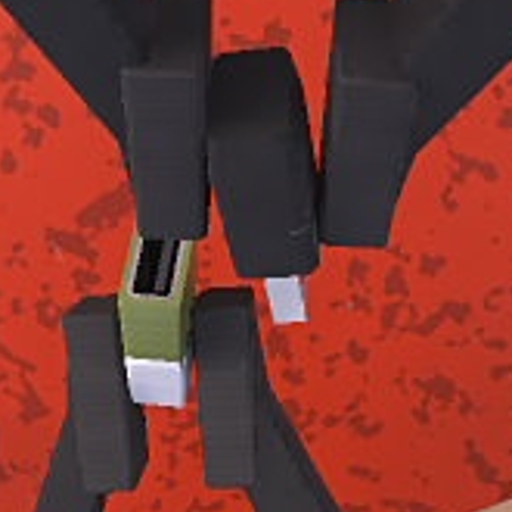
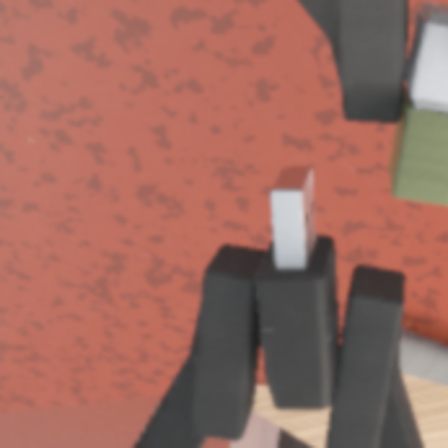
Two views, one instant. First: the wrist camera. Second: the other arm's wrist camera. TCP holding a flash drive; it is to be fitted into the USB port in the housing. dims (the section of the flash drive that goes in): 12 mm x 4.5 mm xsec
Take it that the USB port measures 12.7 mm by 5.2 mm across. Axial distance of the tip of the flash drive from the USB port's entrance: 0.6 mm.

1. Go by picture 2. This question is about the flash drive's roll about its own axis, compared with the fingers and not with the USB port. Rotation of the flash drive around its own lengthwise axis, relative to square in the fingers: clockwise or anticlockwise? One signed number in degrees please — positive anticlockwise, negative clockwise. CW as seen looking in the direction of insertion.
-0.1
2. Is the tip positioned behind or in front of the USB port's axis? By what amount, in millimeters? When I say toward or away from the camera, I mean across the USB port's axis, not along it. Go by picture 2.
4.0 mm in front
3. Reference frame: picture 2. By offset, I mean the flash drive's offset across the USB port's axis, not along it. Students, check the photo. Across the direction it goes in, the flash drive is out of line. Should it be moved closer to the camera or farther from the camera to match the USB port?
Farther
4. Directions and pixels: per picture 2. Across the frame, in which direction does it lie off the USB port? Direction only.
left
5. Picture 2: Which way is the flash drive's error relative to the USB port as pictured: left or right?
Left
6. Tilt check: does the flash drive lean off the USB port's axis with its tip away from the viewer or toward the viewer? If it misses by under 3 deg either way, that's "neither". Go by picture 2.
neither
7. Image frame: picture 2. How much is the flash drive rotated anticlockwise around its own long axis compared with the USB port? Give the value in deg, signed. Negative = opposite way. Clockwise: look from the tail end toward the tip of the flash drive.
4.3
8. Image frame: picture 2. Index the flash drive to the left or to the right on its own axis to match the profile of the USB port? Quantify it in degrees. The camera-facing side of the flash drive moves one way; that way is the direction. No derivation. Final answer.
4.3 deg right
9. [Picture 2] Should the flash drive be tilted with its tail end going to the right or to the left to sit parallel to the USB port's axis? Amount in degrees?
10.8 deg left
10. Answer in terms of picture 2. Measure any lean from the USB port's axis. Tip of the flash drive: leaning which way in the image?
Left
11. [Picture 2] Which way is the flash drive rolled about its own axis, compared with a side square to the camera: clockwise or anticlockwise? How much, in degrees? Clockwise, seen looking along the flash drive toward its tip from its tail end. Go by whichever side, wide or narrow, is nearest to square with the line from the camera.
9.2 deg anticlockwise
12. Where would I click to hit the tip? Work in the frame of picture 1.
[291, 287]
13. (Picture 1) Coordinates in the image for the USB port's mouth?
[158, 259]
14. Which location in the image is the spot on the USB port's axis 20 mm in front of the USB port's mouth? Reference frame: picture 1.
[150, 155]
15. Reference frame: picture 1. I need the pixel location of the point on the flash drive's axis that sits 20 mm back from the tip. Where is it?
[269, 183]
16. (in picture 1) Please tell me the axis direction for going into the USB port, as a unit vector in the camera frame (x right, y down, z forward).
[-0.03, 0.42, 0.91]
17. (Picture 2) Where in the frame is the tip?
[291, 177]
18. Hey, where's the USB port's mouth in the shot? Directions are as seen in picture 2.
[418, 185]
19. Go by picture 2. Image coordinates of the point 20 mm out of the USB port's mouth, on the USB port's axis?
[395, 305]
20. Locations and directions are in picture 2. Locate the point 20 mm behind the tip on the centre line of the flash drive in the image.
[300, 302]
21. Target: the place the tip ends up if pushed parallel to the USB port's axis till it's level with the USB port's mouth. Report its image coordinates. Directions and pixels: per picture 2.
[292, 173]
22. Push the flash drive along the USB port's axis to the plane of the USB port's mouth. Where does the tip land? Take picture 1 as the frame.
[291, 290]
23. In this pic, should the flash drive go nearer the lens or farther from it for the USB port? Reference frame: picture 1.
Farther
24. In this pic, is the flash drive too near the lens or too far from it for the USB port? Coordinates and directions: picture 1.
Too near
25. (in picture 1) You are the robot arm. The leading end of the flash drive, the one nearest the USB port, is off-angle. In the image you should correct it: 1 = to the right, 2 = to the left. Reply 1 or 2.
2
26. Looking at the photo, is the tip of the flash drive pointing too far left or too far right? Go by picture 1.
It's pointing too far right.
